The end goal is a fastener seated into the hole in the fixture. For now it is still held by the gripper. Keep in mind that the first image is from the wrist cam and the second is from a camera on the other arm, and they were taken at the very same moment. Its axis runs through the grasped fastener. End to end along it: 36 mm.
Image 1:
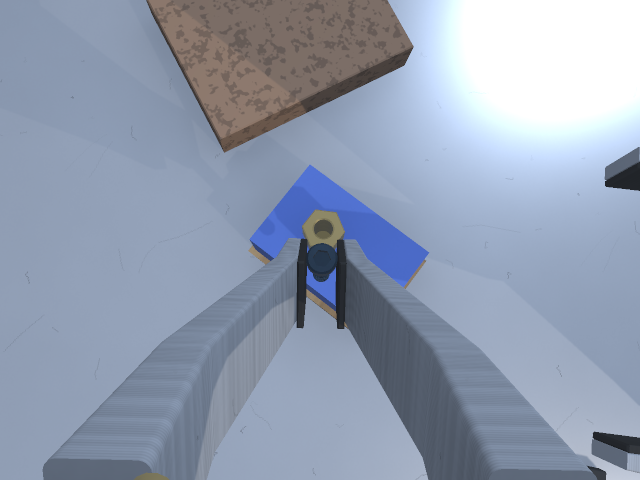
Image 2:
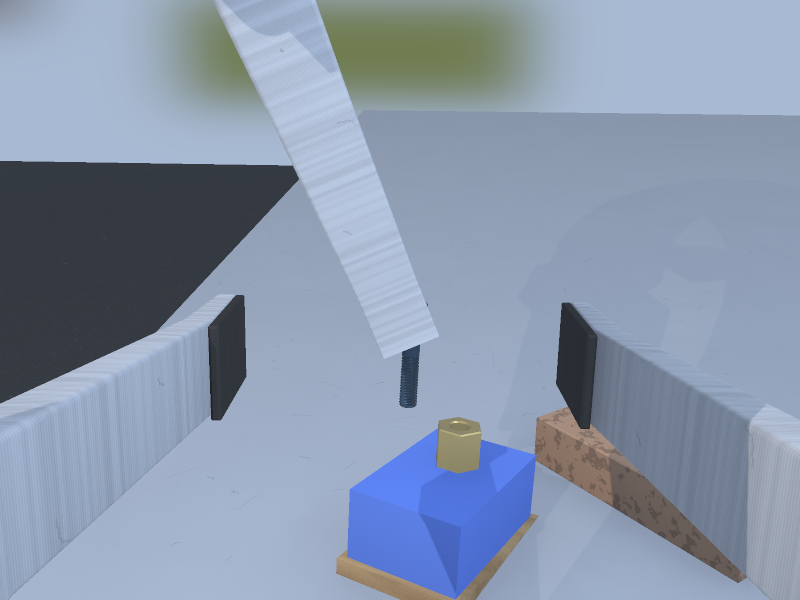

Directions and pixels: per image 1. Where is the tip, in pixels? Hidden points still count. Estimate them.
(321, 274)
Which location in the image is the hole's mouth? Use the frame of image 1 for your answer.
(323, 228)
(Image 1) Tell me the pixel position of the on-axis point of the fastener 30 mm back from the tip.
(321, 261)
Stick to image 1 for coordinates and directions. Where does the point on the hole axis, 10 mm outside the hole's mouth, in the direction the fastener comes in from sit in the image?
(323, 222)
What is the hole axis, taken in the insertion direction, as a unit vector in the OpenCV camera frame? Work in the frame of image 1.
[0.00, 0.19, 0.98]
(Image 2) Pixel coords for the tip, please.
(407, 404)
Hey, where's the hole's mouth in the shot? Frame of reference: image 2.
(459, 425)
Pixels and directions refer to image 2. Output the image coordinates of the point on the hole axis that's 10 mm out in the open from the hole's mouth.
(461, 398)
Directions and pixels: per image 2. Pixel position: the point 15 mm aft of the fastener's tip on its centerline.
(410, 362)
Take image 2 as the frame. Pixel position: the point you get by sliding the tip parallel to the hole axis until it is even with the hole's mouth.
(406, 424)
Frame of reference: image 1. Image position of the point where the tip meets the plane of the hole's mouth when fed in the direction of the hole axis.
(321, 276)
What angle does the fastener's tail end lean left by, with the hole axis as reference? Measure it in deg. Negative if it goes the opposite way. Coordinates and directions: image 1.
0
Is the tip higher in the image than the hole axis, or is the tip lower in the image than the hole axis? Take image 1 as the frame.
Lower
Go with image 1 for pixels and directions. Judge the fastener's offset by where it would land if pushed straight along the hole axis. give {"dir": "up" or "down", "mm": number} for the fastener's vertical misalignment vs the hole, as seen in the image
{"dir": "down", "mm": 18.0}
